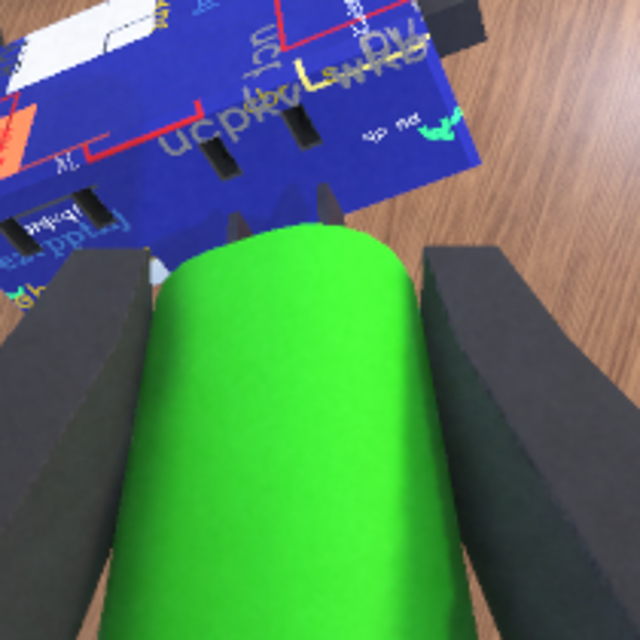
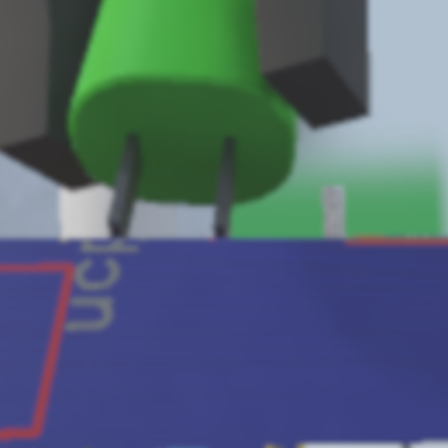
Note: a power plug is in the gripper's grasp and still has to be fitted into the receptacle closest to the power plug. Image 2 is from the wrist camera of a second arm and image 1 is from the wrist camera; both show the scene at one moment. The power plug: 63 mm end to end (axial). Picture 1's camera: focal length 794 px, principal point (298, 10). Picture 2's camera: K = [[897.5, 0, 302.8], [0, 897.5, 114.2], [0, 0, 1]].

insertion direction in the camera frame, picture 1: [-0.09, -0.53, 0.84]
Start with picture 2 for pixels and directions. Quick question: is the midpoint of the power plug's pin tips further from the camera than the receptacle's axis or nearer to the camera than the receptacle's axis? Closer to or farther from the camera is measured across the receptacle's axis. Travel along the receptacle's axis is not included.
further
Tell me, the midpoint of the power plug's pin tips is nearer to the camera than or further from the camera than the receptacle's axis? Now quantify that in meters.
0.004 m further
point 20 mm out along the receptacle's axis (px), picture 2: (181, 160)
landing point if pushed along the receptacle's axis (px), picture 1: (281, 160)
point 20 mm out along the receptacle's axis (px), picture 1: (269, 254)
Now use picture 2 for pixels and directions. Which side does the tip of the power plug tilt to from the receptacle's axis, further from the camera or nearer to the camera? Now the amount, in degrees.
4.1 degrees further
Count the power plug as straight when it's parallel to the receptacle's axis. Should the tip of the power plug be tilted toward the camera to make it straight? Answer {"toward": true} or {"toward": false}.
{"toward": true}
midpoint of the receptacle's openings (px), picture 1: (260, 143)
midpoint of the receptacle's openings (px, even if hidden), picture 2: (168, 287)
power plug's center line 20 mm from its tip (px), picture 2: (187, 124)
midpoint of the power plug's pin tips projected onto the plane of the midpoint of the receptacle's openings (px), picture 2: (159, 310)
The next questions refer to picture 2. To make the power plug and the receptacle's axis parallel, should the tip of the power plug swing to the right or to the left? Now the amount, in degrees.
2.7 degrees right
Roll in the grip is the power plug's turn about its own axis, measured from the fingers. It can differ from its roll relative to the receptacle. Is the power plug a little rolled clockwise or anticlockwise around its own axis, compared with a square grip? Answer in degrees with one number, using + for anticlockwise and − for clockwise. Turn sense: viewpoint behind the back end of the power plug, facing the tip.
23.3
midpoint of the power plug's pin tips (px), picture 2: (167, 242)
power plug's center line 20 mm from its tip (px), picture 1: (287, 340)
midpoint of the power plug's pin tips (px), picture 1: (286, 212)
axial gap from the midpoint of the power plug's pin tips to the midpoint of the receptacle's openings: 0.010 m
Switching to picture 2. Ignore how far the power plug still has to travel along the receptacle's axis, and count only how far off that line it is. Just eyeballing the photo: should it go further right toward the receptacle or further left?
It should go further right.
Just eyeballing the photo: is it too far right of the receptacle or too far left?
It's too far left.
